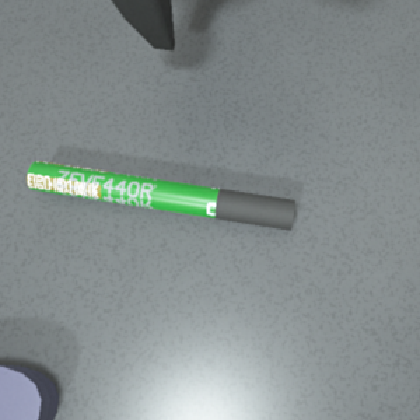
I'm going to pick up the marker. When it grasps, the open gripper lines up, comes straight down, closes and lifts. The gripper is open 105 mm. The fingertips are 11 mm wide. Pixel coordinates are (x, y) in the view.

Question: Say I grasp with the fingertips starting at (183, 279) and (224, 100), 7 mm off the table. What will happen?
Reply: It's held firmly, and lifts cleanly.
